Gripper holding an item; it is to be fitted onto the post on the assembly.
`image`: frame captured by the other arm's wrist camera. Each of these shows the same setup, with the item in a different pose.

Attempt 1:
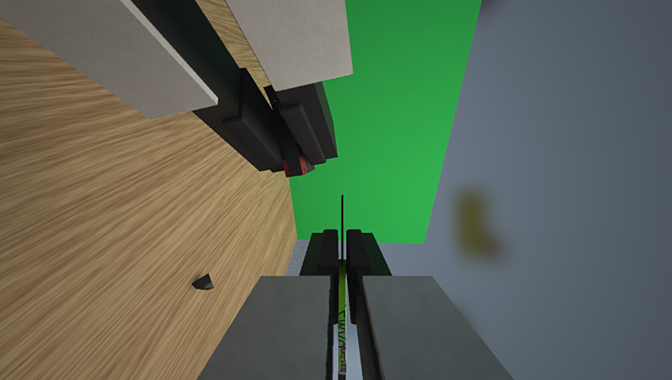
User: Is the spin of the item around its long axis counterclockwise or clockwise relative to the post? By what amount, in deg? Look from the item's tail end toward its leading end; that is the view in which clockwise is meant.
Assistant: Clockwise, 13.6°
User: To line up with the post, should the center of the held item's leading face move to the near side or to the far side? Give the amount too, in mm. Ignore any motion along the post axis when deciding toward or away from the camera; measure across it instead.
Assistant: Near side, 7.2 mm

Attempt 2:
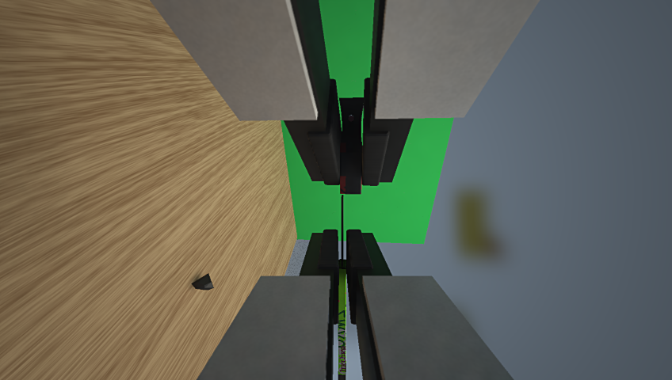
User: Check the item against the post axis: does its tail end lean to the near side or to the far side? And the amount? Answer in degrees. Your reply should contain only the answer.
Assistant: 0.0°
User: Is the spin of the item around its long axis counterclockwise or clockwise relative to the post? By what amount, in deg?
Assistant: Clockwise, 2.2°
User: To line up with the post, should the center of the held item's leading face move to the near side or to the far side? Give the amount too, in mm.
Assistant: Near side, 0.5 mm

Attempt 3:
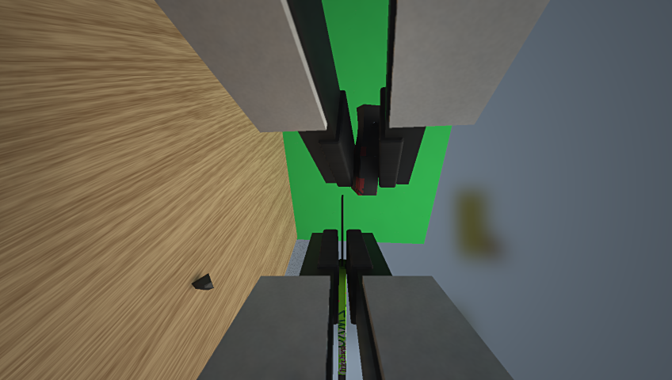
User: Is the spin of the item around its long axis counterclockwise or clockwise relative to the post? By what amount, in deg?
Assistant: Counterclockwise, 13.3°
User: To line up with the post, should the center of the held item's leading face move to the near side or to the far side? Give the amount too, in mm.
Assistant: Near side, 6.4 mm

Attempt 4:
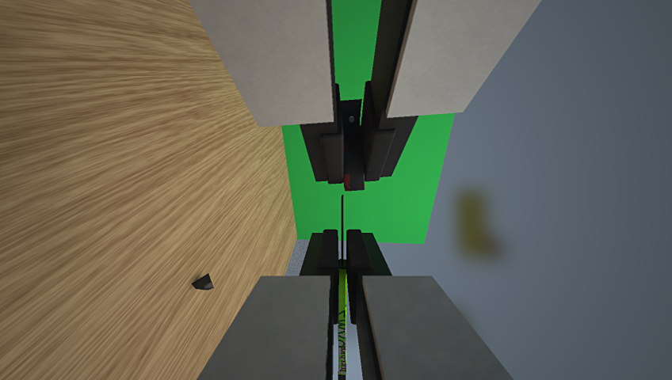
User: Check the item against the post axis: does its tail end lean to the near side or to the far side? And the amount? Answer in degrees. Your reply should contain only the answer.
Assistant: Far side, 0.1°
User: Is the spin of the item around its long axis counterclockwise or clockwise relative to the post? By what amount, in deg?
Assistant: Counterclockwise, 4.7°
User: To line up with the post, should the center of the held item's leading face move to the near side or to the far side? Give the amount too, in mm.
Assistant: Near side, 6.3 mm

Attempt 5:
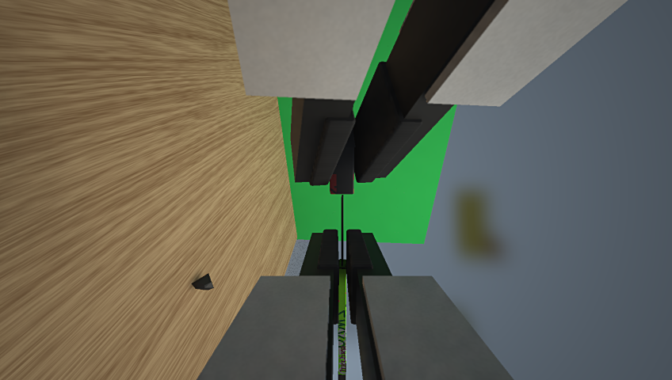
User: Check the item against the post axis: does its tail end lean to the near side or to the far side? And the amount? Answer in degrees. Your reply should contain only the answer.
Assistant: Near side, 0.8°
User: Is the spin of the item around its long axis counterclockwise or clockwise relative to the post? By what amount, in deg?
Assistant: Counterclockwise, 4.0°
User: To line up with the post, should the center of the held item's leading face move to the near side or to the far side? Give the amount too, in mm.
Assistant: Far side, 9.2 mm
